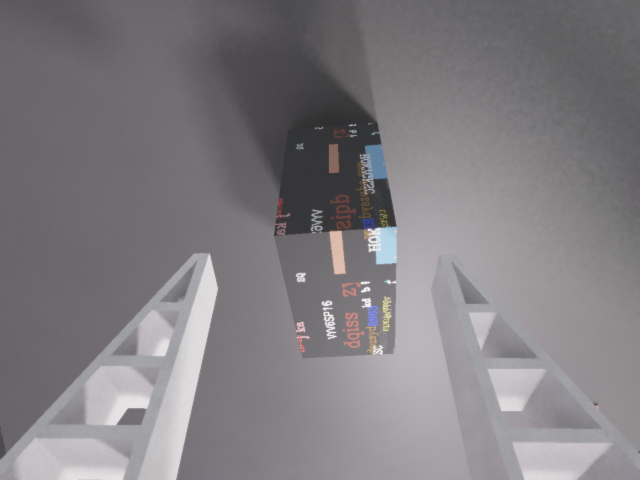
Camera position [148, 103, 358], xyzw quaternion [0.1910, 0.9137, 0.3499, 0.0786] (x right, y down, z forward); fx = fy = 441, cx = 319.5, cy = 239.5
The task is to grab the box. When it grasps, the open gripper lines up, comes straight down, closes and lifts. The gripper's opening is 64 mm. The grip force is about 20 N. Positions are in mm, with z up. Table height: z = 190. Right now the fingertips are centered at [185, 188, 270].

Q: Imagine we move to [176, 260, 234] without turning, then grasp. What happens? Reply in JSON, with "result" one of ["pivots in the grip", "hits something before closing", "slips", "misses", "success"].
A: {"result": "hits something before closing"}

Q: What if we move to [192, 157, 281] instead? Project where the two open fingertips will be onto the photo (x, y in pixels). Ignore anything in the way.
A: [104, 230] and [380, 232]

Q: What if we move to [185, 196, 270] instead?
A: [228, 288] and [441, 289]

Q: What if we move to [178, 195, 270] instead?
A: [245, 280] and [462, 281]

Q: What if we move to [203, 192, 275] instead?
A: [165, 309] and [379, 310]
